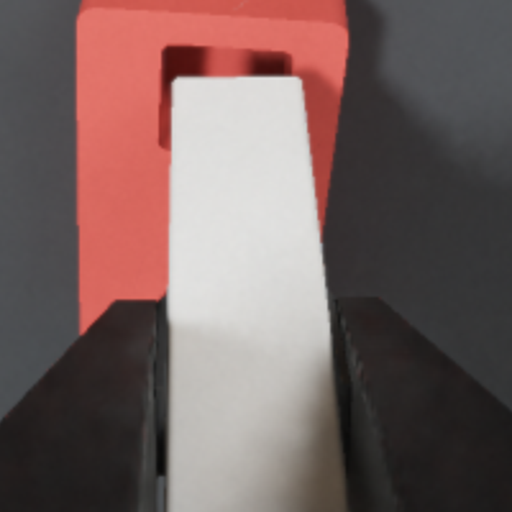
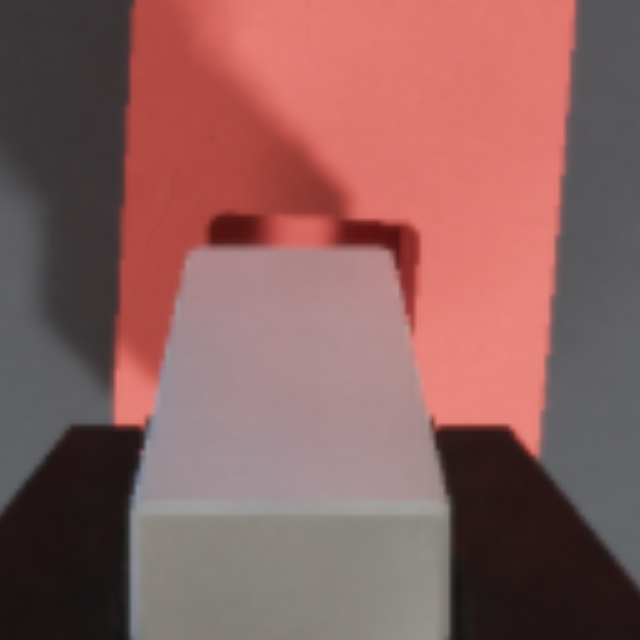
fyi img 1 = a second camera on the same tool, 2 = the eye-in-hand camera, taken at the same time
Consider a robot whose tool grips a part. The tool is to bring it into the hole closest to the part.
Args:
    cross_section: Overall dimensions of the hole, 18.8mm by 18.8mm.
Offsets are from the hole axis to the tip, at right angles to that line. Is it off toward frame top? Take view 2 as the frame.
No

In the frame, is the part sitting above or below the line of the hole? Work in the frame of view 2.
Below

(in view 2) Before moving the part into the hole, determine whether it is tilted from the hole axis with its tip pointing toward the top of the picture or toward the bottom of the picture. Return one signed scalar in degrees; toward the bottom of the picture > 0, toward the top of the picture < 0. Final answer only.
1

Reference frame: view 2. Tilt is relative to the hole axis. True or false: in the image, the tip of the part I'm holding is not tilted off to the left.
True
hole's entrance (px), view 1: (224, 102)
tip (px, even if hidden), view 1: (236, 127)
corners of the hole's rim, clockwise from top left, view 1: (161, 43), (294, 52), (282, 157), (157, 149)
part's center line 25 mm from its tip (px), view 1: (242, 243)
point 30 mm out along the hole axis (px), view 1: (217, 235)
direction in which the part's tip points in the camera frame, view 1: [-0.01, -0.63, 0.77]
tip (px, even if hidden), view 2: (289, 348)
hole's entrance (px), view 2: (308, 321)
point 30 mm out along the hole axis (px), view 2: (329, 404)
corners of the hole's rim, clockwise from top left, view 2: (208, 212), (421, 223), (406, 429), (197, 419)
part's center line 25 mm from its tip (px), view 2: (289, 418)
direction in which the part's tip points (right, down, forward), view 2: [0.00, -0.26, 0.96]
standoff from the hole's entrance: 7 mm
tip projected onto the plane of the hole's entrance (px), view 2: (286, 330)
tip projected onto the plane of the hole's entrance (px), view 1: (237, 98)
